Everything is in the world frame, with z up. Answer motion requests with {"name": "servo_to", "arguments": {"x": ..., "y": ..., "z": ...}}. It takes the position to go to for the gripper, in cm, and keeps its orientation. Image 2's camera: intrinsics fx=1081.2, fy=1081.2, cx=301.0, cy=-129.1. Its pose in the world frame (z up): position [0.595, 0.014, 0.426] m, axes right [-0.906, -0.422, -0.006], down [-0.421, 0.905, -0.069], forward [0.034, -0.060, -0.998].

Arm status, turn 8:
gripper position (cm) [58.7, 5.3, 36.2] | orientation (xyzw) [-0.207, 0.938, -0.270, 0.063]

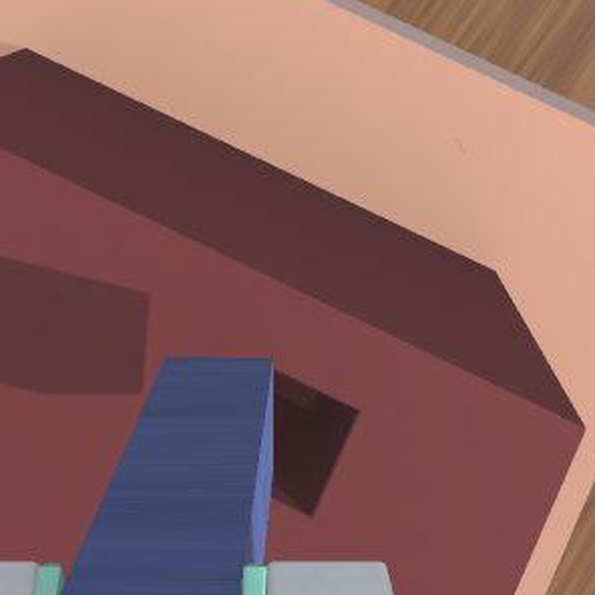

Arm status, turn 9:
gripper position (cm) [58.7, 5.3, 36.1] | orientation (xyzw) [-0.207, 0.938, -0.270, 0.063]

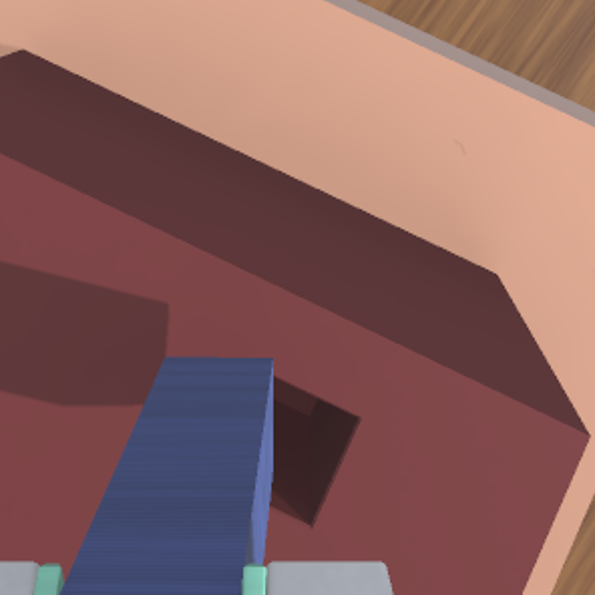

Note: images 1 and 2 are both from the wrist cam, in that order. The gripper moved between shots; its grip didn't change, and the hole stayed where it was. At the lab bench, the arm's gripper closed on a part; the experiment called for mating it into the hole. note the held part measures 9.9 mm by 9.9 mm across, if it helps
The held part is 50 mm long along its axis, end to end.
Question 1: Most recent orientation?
[-0.207, 0.938, -0.270, 0.063]

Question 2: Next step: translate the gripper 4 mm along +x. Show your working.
Now at [58.7, 5.3, 36.1]
Move by [0.4, 0.0, 0.0]
x: 58.7 + 0.4 = 59.1
y: 5.3 + 0.0 = 5.3
z: 36.1 + 0.0 = 36.1
Answer: {"name": "servo_to", "arguments": {"x": 59.1, "y": 5.3, "z": 36.1}}
